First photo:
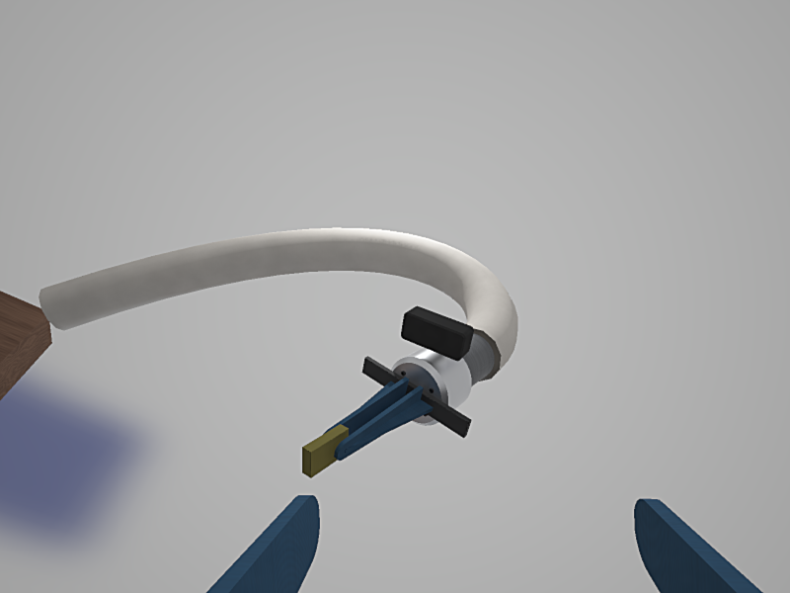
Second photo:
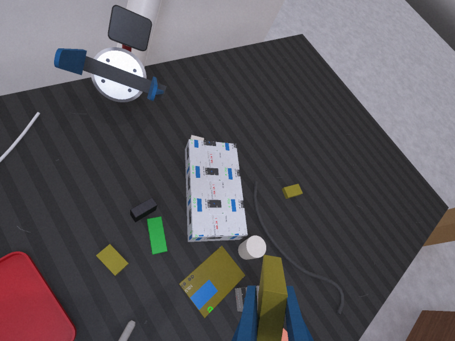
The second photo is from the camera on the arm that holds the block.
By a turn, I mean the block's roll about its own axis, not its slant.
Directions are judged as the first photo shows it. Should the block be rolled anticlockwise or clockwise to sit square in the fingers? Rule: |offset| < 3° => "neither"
Clockwise

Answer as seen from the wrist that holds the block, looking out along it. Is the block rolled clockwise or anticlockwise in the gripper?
Clockwise
